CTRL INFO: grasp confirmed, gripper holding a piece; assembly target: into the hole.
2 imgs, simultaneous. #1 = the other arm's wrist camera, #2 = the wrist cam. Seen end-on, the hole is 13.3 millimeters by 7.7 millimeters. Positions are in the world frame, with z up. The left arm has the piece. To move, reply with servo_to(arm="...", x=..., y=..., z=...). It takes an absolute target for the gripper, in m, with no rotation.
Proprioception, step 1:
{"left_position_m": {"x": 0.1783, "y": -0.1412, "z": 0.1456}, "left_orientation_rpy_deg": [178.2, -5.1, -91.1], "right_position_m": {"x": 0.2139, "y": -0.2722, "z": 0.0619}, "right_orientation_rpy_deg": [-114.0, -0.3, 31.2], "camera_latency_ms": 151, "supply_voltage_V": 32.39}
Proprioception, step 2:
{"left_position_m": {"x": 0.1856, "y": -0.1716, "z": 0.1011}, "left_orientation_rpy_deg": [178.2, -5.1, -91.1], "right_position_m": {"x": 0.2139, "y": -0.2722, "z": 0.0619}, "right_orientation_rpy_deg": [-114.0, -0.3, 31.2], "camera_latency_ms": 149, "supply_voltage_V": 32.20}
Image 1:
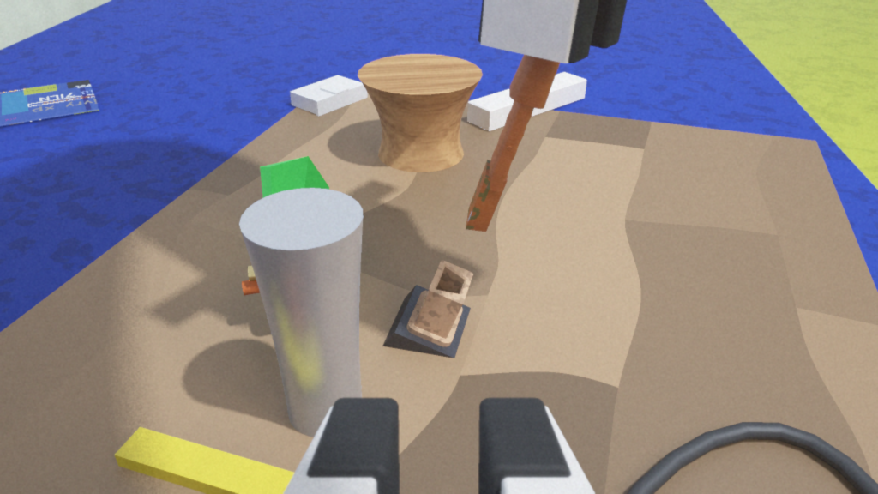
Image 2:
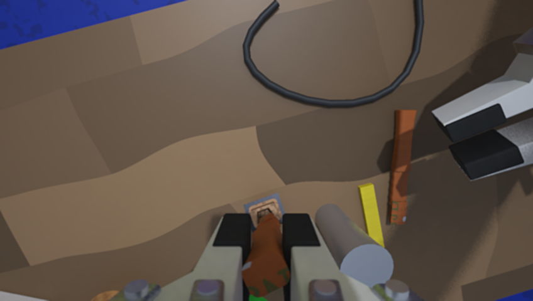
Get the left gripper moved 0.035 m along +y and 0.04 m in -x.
servo_to(arm="left", x=0.1456, y=-0.1366, z=0.1011)
